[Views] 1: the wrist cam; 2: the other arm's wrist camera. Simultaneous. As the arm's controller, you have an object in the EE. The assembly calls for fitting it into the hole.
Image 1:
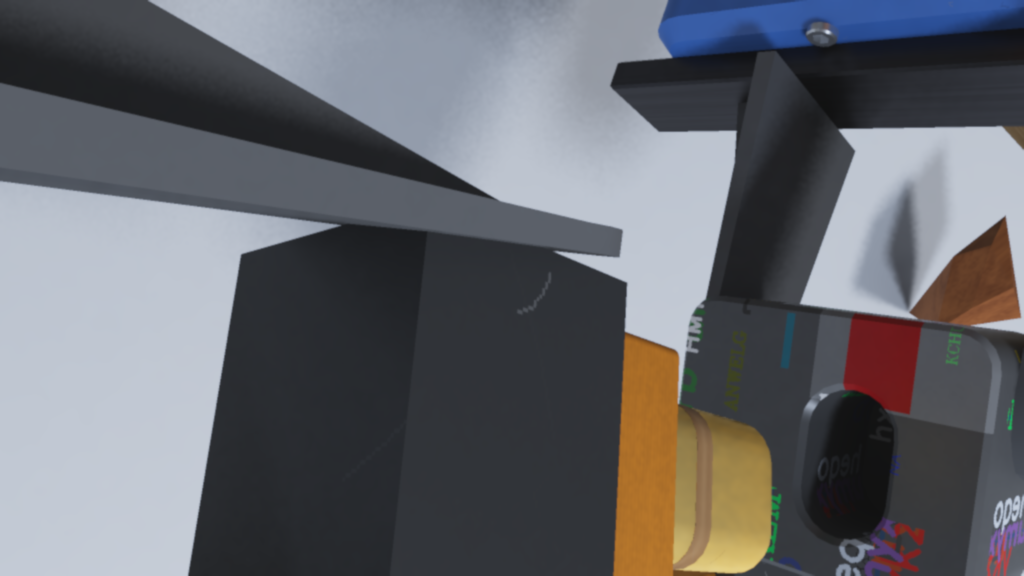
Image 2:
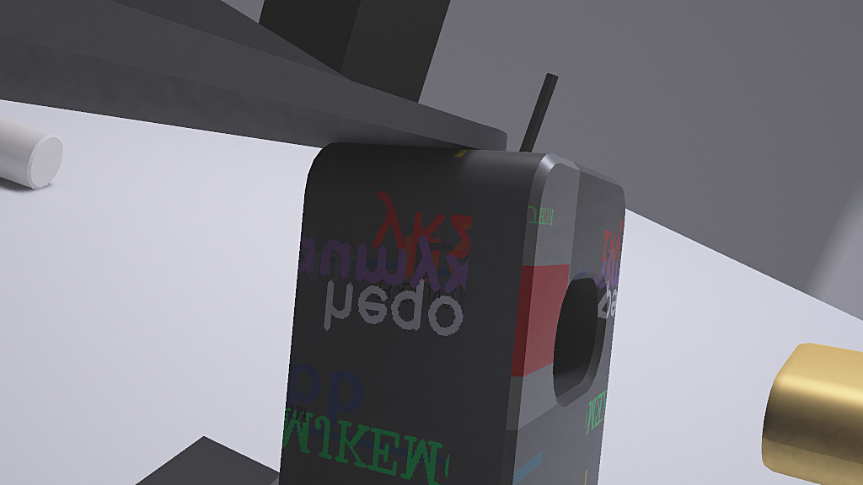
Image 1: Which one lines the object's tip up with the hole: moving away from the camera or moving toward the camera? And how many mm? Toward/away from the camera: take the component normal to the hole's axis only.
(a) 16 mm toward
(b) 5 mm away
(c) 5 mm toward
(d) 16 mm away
c

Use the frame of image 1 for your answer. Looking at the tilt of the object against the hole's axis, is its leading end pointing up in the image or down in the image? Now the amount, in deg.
10° down

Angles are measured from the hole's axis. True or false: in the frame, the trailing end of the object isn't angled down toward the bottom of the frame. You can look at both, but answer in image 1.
True

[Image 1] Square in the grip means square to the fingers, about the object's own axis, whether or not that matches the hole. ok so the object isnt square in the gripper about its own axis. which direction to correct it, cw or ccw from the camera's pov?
cw

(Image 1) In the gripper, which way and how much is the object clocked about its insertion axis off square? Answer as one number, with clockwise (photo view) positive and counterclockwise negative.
-14°

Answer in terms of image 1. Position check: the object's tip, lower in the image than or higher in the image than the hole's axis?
lower

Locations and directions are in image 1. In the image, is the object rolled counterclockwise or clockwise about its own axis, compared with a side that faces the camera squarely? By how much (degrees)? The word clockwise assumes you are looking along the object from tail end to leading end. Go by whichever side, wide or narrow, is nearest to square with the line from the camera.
7° counterclockwise

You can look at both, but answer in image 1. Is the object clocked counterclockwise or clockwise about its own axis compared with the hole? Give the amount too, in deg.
14° counterclockwise

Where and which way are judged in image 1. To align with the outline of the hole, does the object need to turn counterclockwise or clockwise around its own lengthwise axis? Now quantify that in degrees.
14° clockwise
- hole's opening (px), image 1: [843, 464]
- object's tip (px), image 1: [736, 496]
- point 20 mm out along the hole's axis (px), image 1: [764, 478]
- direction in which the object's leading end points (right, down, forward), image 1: [0.68, 0.25, 0.69]
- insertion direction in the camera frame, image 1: [0.70, 0.06, 0.71]
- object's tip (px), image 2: [784, 402]
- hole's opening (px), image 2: [583, 335]
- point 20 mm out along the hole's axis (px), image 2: [802, 369]
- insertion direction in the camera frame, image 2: [-0.90, -0.10, 0.42]
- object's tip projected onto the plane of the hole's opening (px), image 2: [586, 368]
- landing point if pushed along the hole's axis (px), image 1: [812, 481]
